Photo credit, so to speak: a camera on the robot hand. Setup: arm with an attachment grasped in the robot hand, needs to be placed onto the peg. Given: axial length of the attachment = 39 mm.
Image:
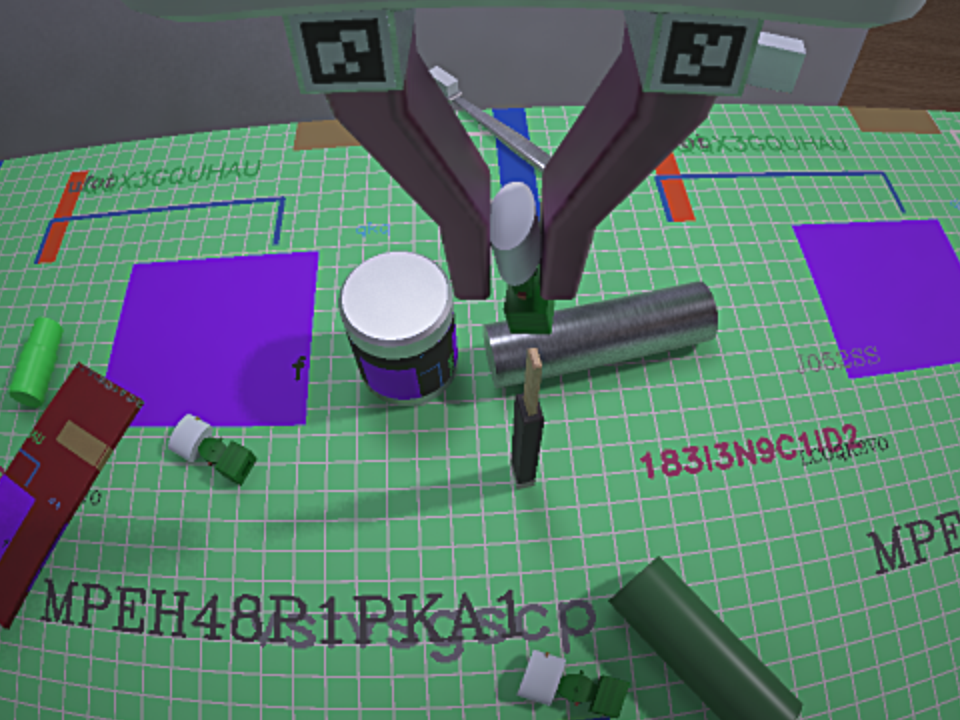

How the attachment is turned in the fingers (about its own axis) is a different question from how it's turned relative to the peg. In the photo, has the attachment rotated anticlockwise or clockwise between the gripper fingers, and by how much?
It has rotated 8° clockwise between the fingers.
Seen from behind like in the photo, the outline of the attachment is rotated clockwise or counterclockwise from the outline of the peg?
clockwise
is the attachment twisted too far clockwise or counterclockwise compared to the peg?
clockwise
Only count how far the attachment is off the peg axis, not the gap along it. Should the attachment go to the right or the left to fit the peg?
It should go to the right.
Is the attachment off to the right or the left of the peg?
It's off to the left.
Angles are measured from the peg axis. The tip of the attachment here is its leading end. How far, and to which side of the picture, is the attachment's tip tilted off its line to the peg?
10° to the right
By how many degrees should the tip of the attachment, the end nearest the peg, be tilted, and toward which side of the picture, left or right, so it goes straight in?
10° to the left
